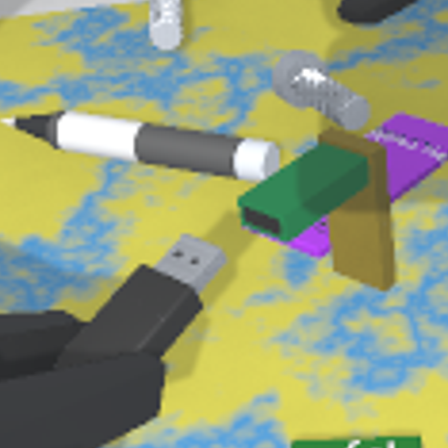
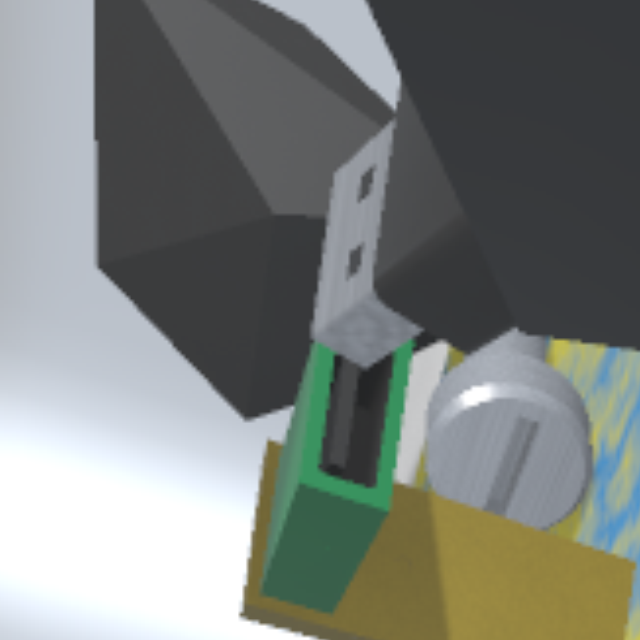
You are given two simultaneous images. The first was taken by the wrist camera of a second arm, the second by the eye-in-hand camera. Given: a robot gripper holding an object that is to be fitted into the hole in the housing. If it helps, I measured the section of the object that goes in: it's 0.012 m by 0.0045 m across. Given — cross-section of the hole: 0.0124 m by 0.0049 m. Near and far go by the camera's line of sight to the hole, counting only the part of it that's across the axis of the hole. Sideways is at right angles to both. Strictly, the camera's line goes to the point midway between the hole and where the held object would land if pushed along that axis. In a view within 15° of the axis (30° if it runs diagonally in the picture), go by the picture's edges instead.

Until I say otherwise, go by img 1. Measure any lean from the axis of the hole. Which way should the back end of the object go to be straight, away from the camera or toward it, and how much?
Toward the camera, 12 degrees.
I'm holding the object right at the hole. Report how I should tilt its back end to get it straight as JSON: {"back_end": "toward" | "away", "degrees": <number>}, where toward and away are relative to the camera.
{"back_end": "toward", "degrees": 12}
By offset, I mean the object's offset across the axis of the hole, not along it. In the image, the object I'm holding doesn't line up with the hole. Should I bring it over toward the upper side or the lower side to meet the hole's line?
lower
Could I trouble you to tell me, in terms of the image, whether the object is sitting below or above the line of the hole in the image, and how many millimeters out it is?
Above, 2.6 mm
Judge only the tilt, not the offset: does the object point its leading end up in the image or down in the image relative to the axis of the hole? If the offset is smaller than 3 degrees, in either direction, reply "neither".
up
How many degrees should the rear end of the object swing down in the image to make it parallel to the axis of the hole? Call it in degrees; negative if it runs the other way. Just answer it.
-14
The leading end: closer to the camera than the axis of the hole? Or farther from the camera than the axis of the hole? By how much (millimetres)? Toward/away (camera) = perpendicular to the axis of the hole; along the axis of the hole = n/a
closer, 2.8 mm
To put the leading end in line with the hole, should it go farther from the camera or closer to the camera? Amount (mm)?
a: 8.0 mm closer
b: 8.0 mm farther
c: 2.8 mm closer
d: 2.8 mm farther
d
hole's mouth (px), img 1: (262, 220)
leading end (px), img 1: (206, 245)
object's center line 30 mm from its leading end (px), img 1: (120, 344)
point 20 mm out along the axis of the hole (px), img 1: (202, 261)
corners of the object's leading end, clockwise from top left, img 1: (184, 231), (221, 247), (228, 259), (191, 243)
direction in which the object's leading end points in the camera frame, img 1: [0.55, -0.72, 0.42]
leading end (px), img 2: (350, 273)
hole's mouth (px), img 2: (357, 410)
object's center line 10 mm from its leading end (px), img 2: (423, 215)
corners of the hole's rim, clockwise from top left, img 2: (338, 329), (395, 350), (375, 490), (317, 471)
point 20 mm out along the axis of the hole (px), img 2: (405, 289)
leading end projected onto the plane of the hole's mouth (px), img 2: (313, 389)
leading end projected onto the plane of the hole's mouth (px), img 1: (261, 208)
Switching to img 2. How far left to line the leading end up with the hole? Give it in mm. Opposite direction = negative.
-3.8
